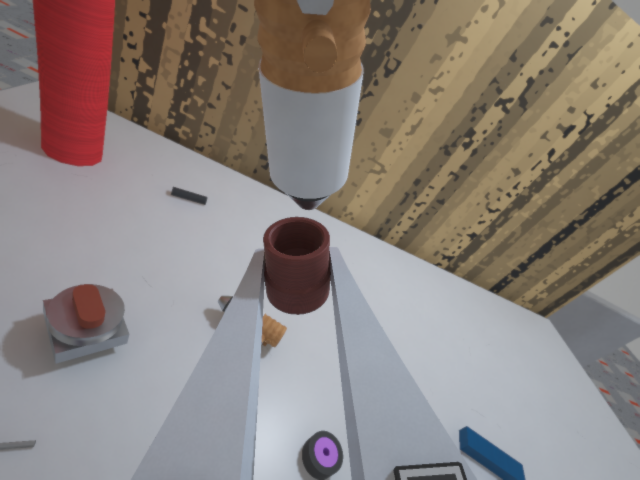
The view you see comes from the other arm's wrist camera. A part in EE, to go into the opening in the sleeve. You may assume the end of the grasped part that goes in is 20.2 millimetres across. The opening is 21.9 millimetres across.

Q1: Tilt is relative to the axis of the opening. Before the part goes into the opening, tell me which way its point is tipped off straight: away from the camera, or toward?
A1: Away
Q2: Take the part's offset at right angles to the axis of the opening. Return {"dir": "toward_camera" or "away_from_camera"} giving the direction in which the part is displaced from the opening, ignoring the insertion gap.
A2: {"dir": "away_from_camera"}
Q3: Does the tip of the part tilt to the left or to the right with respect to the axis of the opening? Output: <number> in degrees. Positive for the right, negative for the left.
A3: 0
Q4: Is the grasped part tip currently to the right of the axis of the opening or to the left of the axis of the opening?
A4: right
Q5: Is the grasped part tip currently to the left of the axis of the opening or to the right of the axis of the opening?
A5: right
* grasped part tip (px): (308, 202)
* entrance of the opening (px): (296, 236)
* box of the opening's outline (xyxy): [270, 220, 322, 254]
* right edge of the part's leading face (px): (318, 202)
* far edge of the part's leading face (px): (308, 194)
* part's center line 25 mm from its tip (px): (309, 152)
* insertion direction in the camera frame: [-0.03, 0.73, 0.68]
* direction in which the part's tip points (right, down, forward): [-0.04, 0.58, 0.82]
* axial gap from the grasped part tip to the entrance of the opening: 11.8 mm
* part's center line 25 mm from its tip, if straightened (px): (308, 144)
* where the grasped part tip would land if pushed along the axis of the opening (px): (308, 224)
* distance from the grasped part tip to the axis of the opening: 9.2 mm
